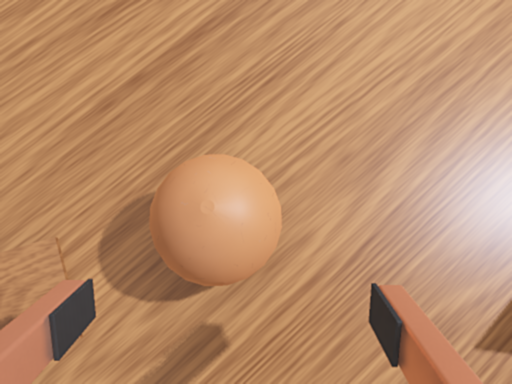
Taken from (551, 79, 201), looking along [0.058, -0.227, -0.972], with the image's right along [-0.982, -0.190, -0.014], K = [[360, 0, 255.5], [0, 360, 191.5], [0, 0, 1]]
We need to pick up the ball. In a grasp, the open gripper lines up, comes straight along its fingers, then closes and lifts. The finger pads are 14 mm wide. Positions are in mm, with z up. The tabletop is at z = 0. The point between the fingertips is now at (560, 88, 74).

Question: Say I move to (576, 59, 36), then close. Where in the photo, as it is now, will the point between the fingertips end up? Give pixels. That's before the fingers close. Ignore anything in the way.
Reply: (217, 223)

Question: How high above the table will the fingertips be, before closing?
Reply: 36 mm

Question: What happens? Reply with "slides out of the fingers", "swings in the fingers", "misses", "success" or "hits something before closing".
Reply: success

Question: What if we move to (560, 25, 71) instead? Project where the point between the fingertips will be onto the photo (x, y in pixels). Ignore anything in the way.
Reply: (265, 133)

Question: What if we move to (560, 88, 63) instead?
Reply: (232, 298)

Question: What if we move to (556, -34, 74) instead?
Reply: (302, 0)

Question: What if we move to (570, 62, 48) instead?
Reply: (227, 229)
